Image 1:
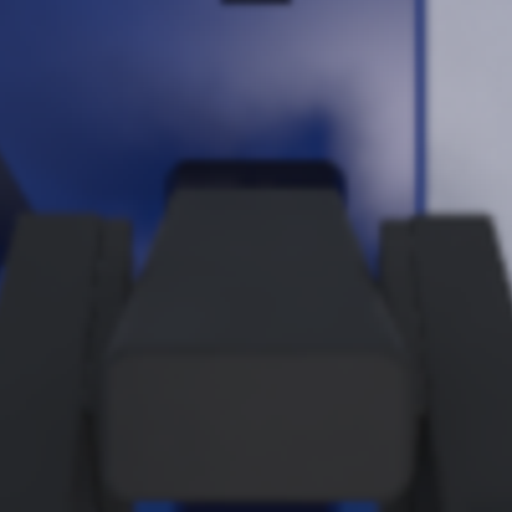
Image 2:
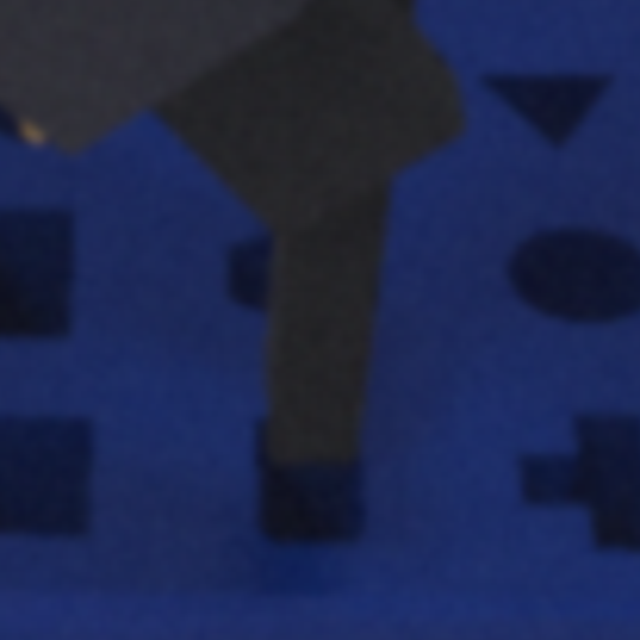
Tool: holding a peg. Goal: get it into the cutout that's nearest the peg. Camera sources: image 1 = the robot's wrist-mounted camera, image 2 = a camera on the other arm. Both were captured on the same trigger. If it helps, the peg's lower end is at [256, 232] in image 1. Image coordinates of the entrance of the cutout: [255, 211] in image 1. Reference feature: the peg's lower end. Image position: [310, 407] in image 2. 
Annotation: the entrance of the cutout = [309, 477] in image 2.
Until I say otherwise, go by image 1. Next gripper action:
It's lined up and straight, so push it straight in.
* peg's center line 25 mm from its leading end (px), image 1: [256, 272]
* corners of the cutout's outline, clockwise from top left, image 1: [163, 158], [348, 158], [347, 263], [164, 263]
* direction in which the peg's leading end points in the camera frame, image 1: [0.00, -0.07, 1.00]
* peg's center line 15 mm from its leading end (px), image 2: [320, 308]
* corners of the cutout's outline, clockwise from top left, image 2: [253, 412], [358, 413], [368, 545], [259, 544]
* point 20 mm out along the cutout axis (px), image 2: [323, 351]
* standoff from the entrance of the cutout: 11.3 mm
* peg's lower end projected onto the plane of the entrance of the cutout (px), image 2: [302, 477]
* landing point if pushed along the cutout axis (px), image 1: [255, 217]
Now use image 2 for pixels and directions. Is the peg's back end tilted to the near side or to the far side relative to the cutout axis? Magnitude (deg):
0°
